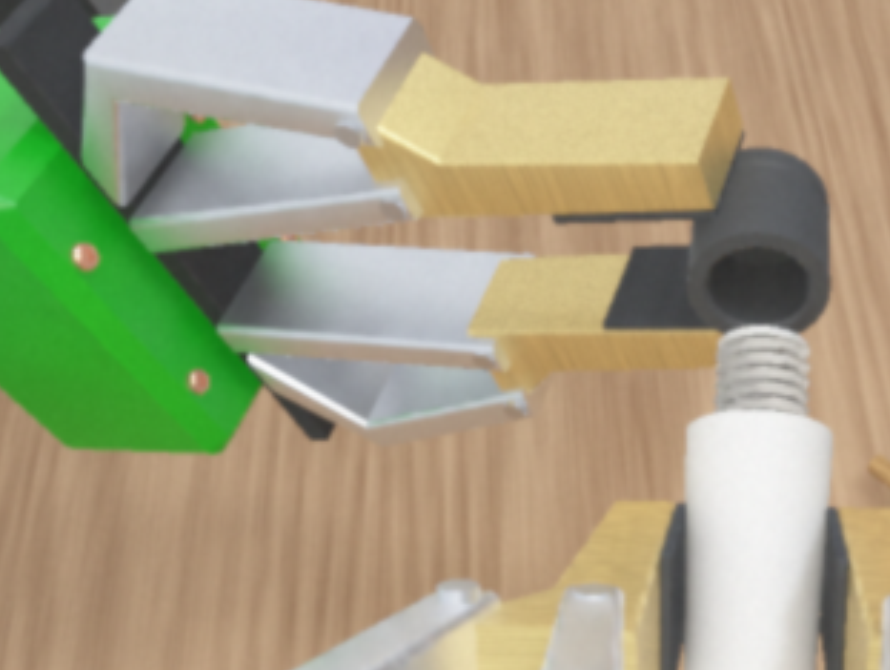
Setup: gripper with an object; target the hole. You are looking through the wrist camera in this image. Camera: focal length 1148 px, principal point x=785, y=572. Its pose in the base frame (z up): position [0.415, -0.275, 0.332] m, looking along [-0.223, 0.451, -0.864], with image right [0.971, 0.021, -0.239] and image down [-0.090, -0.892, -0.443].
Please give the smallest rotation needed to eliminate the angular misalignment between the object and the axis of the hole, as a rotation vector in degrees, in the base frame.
[-20, 0, 7]
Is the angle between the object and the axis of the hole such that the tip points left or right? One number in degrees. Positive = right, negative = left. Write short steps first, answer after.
Tip at x=763, y=345
50 mm back along its center line: x=751, y=640
If it were straight, that would be at x=756, y=596
The difference has a component of 3.8 px left
At about 6.66 px/mm, that's 3.8 / 6.66 = 0.6 mm
Its tail end leans asin(0.6 / 50) = 1° that way, so its tip points right
Answer: 1
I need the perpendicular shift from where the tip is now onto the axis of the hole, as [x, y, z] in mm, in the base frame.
[-0.3, 0.3, 3.0]
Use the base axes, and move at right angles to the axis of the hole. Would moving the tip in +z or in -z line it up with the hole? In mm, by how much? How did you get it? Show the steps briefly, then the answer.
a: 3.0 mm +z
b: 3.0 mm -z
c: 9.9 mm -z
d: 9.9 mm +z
Move right ≈ -1.1 mm, along [0.96, 0.01, -0.28]
Move away from the camera ≈ -2.8 mm, along [-0.27, -0.13, -0.95]
z: -1.1 × -0.28 + -2.8 × -0.95 = 3.0 mm
Answer: a
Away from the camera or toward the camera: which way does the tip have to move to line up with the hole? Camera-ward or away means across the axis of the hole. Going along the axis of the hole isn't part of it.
toward
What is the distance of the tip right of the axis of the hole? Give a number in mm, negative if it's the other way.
1.1
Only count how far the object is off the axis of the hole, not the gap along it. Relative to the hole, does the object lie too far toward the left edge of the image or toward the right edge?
It lies too far toward the right edge.
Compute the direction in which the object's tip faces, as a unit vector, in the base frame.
[0.07, 0.97, 0.23]
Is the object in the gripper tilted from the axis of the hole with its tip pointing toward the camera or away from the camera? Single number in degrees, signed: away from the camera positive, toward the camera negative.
-21
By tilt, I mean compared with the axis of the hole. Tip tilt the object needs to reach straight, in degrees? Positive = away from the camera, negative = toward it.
+21°
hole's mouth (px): x=758, y=290
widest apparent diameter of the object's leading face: 86 px
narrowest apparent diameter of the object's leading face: 35 px
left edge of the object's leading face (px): x=720, y=343
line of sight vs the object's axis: 66°
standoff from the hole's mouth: 10.1 mm
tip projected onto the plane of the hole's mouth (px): x=764, y=303
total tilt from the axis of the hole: 21°
